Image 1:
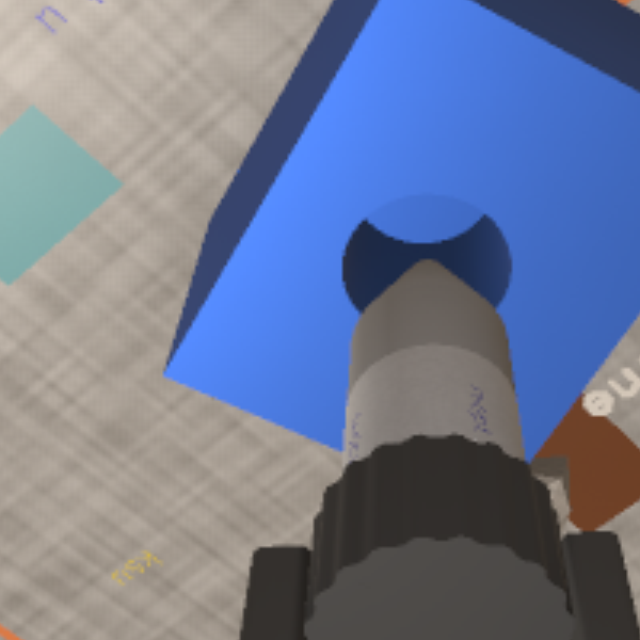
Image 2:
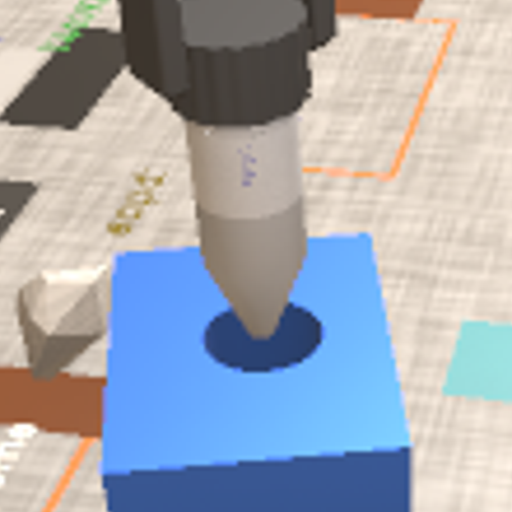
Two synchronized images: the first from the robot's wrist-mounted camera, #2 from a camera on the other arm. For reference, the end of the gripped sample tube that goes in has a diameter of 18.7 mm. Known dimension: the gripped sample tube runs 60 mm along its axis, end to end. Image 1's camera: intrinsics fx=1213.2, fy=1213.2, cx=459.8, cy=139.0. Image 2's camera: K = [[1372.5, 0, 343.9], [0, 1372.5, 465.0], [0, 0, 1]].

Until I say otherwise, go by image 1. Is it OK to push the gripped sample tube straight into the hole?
Yes. It's lined up and straight, so guide it straight in.

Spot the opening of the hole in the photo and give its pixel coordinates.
(427, 269)

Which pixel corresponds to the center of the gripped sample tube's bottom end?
(427, 275)

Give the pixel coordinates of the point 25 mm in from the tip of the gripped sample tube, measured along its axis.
(431, 390)

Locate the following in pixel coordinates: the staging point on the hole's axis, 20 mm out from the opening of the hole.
(430, 358)

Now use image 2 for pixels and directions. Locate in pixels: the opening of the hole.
(263, 335)

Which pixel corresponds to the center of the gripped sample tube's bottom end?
(261, 331)

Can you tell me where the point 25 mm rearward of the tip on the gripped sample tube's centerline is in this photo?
(250, 213)

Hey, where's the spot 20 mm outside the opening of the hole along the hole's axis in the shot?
(254, 242)

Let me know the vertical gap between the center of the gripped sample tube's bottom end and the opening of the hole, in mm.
0.7

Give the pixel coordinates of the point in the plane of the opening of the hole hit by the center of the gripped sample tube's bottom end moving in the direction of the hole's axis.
(262, 334)

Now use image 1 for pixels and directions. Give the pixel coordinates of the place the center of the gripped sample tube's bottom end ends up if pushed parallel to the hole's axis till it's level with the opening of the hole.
(427, 272)
